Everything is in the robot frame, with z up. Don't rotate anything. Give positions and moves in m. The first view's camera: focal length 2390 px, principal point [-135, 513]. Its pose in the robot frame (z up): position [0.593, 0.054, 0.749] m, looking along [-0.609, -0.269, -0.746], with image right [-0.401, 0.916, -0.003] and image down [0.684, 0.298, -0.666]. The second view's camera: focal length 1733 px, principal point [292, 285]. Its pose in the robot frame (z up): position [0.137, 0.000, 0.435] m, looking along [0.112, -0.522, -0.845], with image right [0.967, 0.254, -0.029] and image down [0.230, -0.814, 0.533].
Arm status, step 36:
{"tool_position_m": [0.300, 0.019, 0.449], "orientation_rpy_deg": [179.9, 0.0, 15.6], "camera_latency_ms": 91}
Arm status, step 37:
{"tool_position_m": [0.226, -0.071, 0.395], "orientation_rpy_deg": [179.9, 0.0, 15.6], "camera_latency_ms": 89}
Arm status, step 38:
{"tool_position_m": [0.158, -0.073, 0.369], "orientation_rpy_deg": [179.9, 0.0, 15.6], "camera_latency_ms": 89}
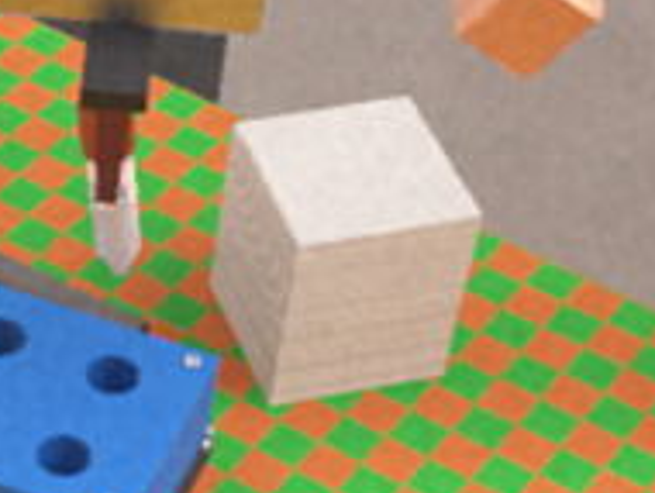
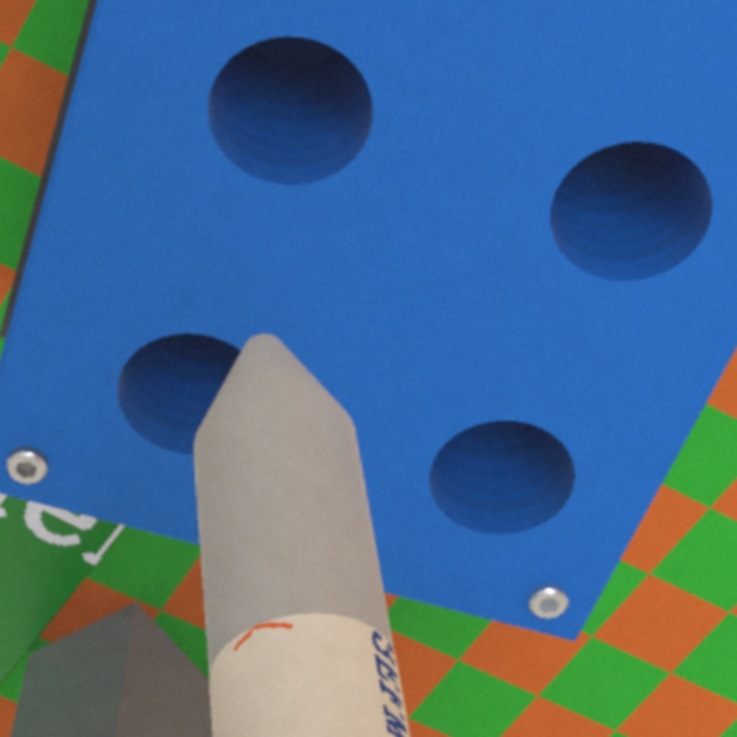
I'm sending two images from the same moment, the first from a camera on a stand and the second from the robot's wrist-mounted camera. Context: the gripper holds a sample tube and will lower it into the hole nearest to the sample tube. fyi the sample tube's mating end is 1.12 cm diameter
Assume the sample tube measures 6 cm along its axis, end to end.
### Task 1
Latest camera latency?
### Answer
89 ms

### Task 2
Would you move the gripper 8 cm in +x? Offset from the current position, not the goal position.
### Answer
[0.080, 0.000, 0.000]

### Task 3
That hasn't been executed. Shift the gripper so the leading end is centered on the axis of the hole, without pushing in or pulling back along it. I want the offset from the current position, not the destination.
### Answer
[0.001, 0.001, 0.000]
